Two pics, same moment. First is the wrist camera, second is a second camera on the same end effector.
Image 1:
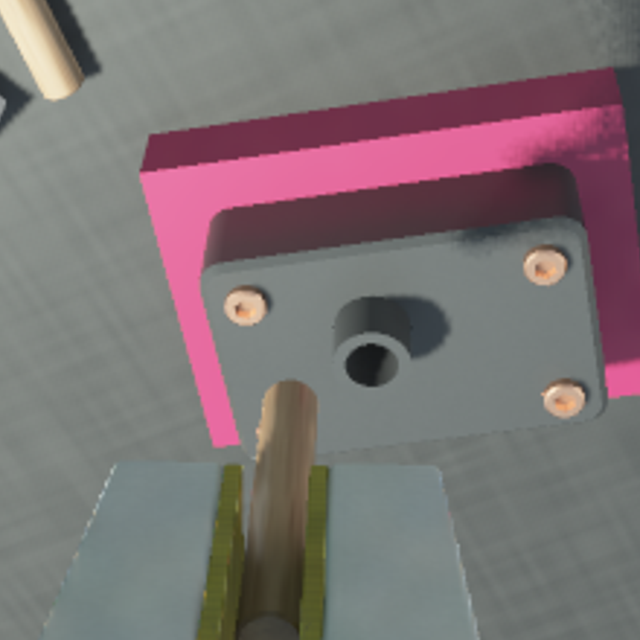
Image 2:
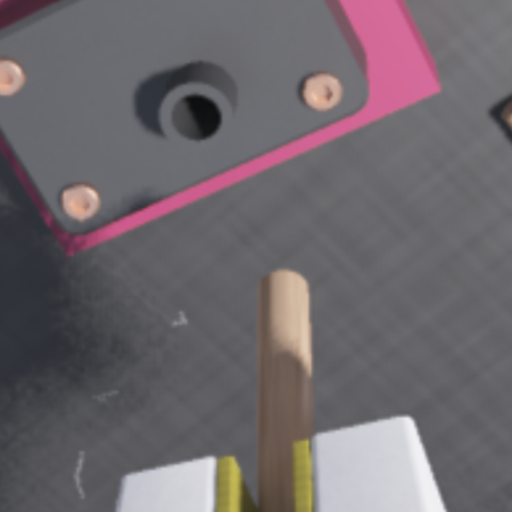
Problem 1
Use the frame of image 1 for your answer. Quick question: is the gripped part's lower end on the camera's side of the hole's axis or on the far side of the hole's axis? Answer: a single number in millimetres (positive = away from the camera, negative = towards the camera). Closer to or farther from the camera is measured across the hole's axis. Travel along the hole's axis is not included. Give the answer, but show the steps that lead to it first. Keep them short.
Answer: Image 1: tip at (290, 403), hole at (371, 365)
Image 2: tip at (282, 287), hole at (196, 117)
Let g be the gap along the axis, d the offset away from image 1's camera, and s the offset to the right in image 1
s ≈ -8.7 mm
In image 1 it looks 3.9 mm out along the axis: 0.61 g + 0.79 d + 0.03 s = 3.9
In image 2 it looks 16.2 mm out along the axis: 0.41 g - 0.8 d + 0.44 s = 16.2
Solving: g = 23.6 mm, d = -12.9 mm
=> -12.9

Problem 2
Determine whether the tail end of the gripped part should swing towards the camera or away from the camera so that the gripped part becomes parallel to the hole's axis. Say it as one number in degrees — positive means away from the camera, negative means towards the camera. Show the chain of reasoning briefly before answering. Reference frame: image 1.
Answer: If it were straight, the gripped part would be seen about 39° from end-on
It's seen about 27° from end-on
Its tail end leans 39 - 27 = 12° towards the camera, so its tip points away from the camera
=> 12

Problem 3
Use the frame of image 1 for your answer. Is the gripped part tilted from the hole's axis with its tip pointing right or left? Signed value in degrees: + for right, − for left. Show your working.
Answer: Tip at (290, 403)
30 mm back along its center line: (276, 567)
If it were straight, that would be at (273, 626)
The difference has a component of 1.6 px right
At about 11.75 px/mm, that's 1.6 / 11.75 = 0.1 mm
Its tail end leans asin(0.1 / 30) = 0° that way
=> 0

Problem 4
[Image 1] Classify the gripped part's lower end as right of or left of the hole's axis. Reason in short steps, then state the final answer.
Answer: Tip at (290, 403), hole at (371, 365)
Gap along the axis ≈ 23.7 mm
Pushed straight in, it lands at (301, 271)
Its miss has a component of 74.6 px left
Scale that way ≈ 8.57 px/mm
Offset = 74.6 / 8.57 = 8.7 mm
=> Left
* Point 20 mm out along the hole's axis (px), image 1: (370, 480)
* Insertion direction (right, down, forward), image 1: [0.02, -0.46, 0.89]
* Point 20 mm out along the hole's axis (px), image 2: (179, 188)
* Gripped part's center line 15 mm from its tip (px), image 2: (284, 387)
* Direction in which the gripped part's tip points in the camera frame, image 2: [0.00, -0.53, 0.85]
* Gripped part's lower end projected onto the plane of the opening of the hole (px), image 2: (289, 192)

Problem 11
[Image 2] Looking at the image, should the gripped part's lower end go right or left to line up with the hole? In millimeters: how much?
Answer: 13.1 mm left

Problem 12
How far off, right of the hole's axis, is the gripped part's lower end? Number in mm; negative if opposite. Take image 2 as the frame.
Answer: 13.1
